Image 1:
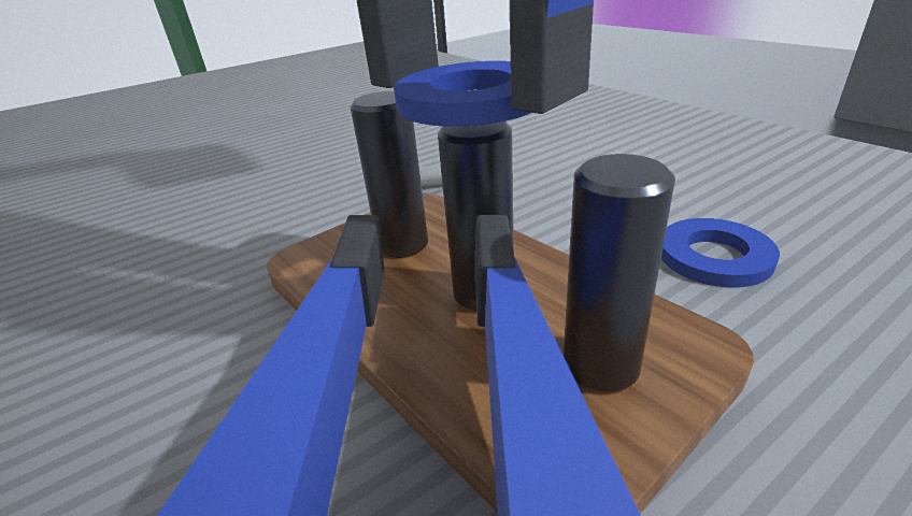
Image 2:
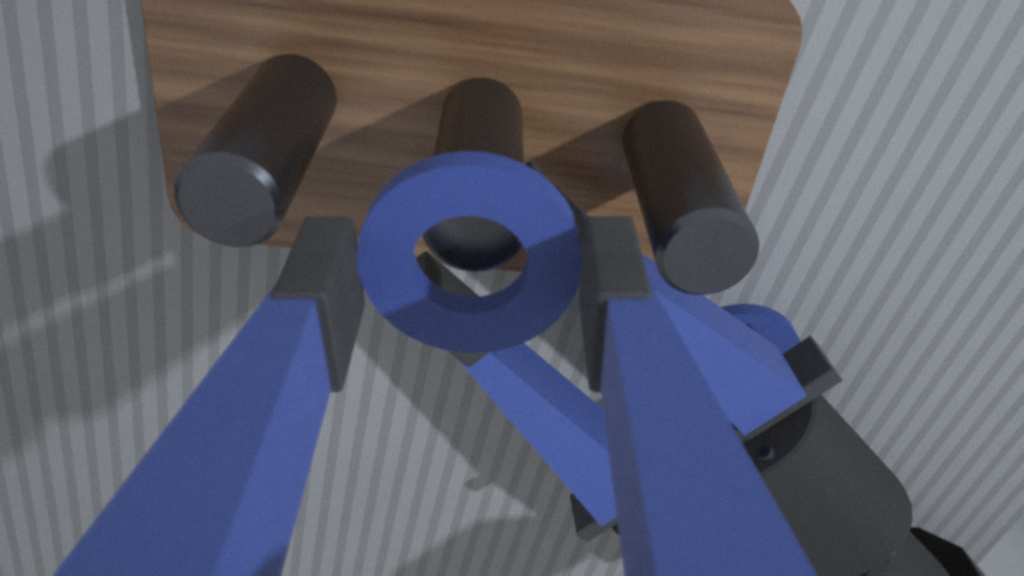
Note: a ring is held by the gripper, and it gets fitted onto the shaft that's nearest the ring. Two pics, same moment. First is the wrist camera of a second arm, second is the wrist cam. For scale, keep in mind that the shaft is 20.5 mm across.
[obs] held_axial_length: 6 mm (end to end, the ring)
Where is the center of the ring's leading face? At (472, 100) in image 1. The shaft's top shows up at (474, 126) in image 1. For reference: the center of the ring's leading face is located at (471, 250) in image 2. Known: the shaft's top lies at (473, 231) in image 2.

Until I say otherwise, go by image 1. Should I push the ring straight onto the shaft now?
Yes. It's lined up and straight, so guide it straight on.
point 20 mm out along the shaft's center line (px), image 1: (469, 47)
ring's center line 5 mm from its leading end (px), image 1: (471, 81)
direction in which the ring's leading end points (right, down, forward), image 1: [0.09, 0.83, 0.55]
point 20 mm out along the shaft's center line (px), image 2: (469, 291)
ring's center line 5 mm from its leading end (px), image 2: (470, 265)
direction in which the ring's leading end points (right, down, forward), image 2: [0.00, -0.57, 0.82]
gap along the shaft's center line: 7 mm
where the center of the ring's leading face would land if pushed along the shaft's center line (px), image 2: (472, 231)
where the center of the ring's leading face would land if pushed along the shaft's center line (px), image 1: (473, 125)
